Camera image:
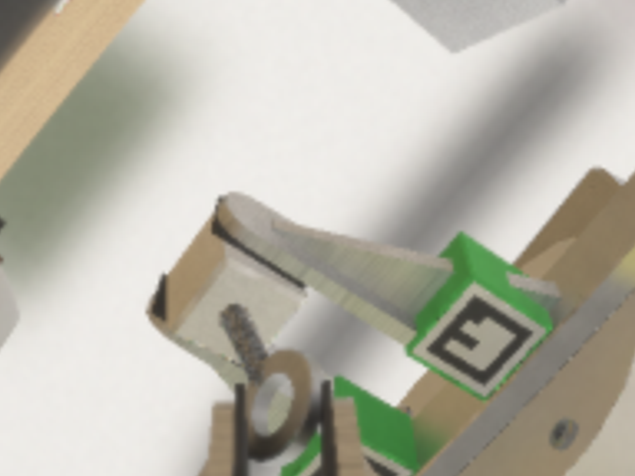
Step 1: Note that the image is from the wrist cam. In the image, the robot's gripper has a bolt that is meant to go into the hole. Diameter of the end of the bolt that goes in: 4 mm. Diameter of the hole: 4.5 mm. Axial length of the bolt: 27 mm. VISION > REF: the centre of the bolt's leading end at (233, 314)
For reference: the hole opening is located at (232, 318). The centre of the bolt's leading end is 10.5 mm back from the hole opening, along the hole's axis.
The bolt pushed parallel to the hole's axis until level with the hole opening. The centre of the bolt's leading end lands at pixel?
(228, 272)
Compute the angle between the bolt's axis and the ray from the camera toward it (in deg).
38°
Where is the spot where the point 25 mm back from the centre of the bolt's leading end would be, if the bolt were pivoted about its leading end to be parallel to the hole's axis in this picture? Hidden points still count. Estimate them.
(248, 439)
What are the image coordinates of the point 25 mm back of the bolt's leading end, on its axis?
(291, 431)
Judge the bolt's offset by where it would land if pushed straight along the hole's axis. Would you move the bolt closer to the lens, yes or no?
No
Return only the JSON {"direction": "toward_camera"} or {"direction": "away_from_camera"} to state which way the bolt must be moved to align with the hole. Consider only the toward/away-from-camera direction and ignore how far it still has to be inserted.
{"direction": "away_from_camera"}
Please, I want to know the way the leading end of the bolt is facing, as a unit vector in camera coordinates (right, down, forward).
[-0.31, -0.45, 0.83]
